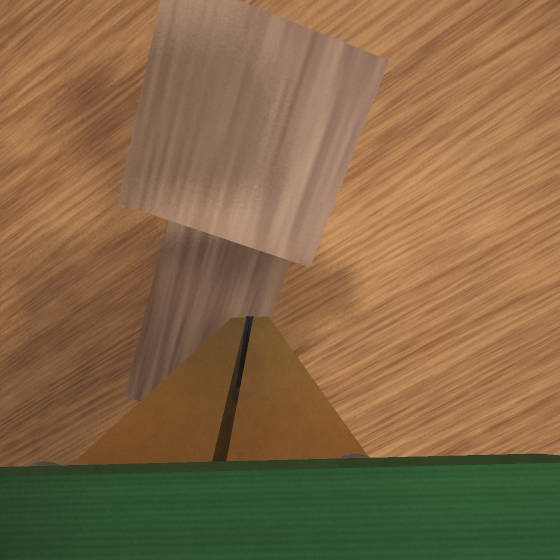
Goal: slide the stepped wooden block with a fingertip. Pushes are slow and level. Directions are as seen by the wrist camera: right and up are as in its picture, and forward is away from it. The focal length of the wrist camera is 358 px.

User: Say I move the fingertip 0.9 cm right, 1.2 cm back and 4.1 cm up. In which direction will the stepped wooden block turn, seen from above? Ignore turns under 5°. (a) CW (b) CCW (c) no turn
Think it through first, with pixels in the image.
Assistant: The push goes from (250, 324) to (281, 167).
In the image, it goes mostly up.
The center of mass is at (239, 204). Projected to the push's height, it's at (226, 214).
The push's line passes right of the center of mass.
Pushing up, right of the center of mass, turns it counterclockwise.
Answer: b

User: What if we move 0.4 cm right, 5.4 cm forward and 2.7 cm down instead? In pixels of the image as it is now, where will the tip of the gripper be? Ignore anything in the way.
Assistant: (271, 371)
